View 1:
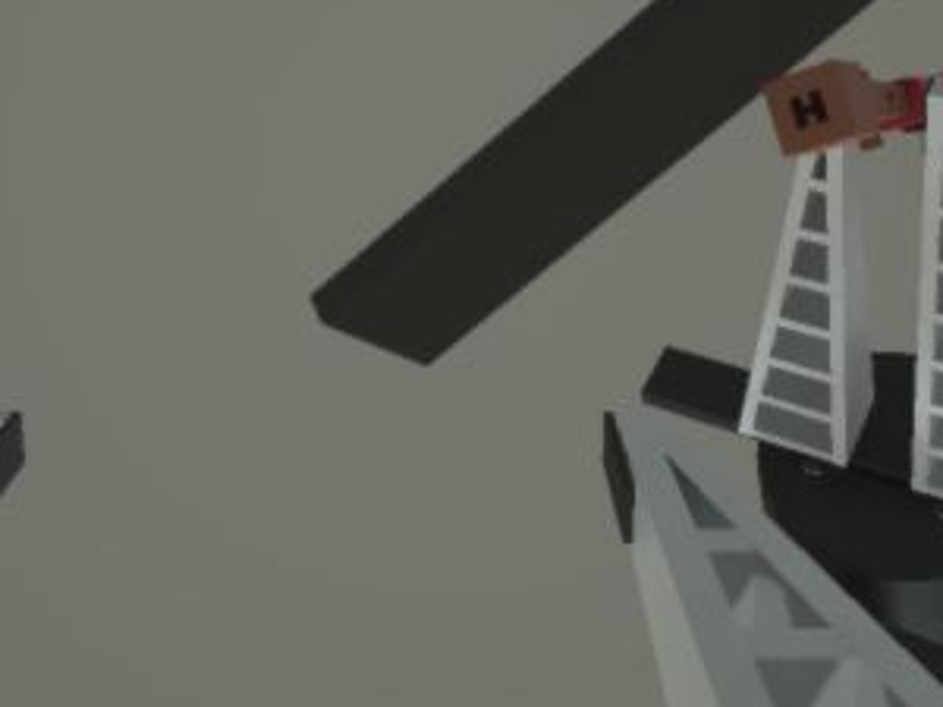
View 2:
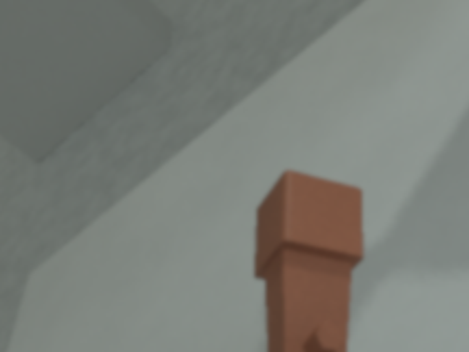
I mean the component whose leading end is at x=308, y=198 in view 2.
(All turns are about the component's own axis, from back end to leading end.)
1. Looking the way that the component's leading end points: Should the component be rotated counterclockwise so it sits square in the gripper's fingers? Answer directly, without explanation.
Yes

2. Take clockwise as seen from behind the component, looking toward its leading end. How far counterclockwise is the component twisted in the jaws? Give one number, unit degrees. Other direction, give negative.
-29

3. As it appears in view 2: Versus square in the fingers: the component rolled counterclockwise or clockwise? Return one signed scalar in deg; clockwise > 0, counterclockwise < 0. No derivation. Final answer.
+29

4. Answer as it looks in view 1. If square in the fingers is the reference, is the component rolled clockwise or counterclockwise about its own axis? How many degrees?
Counterclockwise, 29 deg
